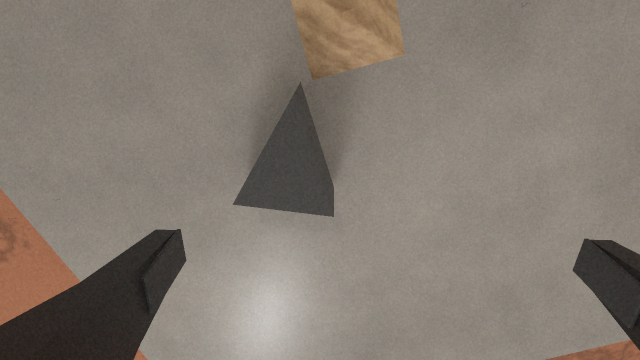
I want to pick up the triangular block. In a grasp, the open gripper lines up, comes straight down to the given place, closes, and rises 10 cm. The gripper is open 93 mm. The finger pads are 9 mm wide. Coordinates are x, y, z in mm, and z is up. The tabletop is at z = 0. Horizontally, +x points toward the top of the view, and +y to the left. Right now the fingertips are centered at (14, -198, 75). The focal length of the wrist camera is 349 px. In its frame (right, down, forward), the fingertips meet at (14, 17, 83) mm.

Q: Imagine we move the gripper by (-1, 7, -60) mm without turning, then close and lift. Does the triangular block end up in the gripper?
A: Yes.
